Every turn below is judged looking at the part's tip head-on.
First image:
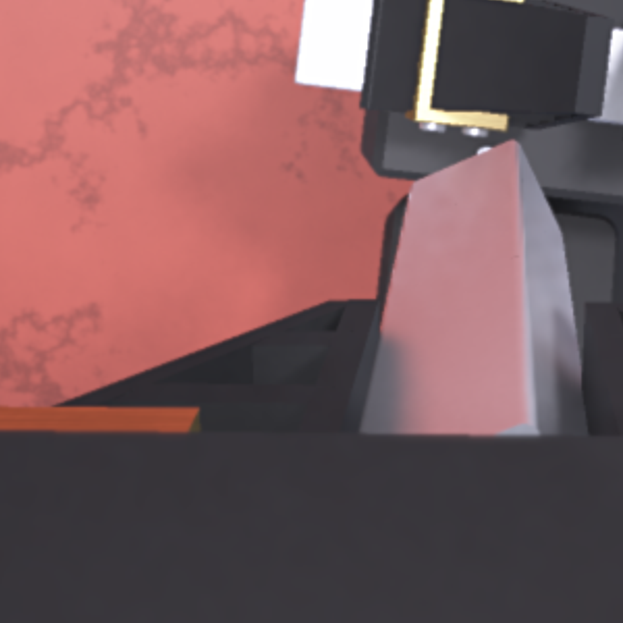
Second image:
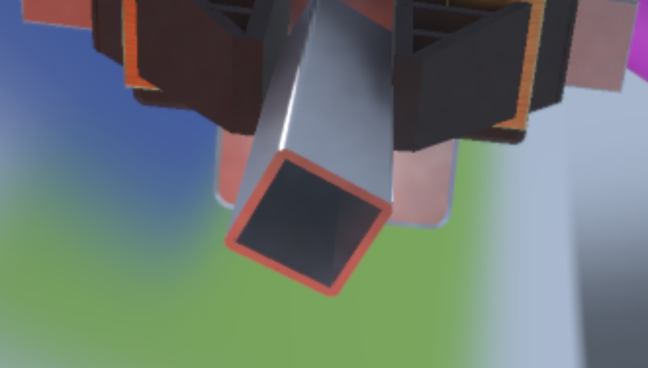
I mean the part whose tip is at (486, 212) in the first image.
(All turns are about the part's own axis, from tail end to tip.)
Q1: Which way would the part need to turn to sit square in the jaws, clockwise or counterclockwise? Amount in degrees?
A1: counterclockwise, 25°

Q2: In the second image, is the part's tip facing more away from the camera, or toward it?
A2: toward
